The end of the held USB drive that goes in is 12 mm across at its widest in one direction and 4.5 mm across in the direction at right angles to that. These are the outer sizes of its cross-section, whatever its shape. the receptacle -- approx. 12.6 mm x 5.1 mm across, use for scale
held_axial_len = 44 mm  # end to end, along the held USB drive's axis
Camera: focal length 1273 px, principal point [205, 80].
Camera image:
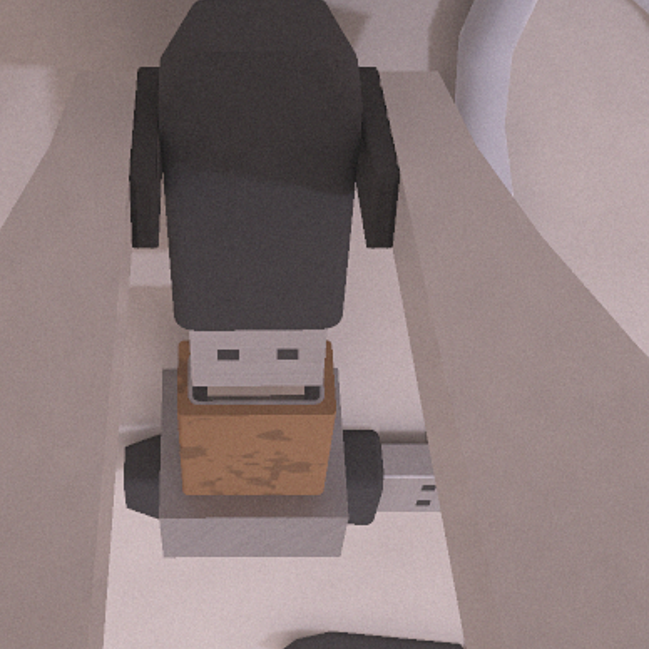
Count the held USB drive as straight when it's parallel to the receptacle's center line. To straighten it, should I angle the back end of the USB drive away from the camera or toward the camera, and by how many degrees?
Toward the camera, 4.2 degrees

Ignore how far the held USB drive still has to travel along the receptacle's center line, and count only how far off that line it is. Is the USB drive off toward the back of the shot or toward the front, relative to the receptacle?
Toward the front

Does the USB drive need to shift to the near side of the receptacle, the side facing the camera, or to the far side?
far

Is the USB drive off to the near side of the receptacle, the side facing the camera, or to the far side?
near
